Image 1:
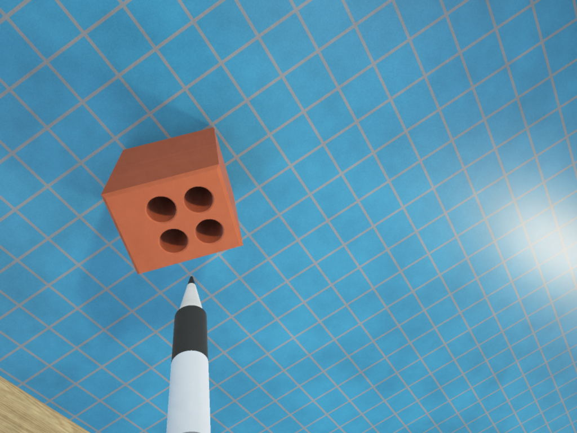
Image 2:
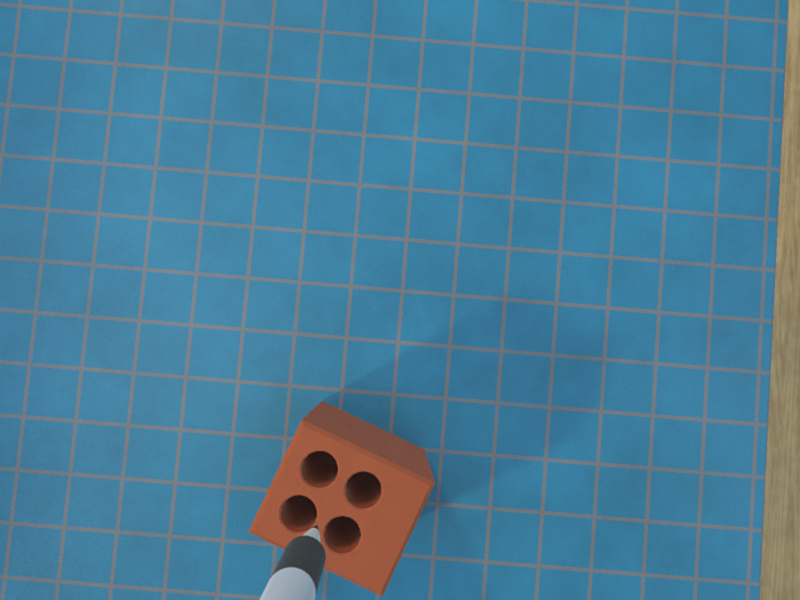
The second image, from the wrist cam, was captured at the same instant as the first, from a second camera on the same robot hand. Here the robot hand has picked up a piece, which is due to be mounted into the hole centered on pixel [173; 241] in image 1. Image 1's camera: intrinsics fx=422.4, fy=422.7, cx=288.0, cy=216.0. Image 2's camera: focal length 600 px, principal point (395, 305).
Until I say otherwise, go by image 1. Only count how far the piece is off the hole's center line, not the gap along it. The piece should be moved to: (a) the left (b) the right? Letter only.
a
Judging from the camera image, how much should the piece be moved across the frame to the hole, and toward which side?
8.4 mm toward the left
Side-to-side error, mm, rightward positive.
8.4 mm
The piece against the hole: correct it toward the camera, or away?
away
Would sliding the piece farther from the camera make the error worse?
No
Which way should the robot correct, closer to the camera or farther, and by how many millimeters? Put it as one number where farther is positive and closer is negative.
+8.5 mm
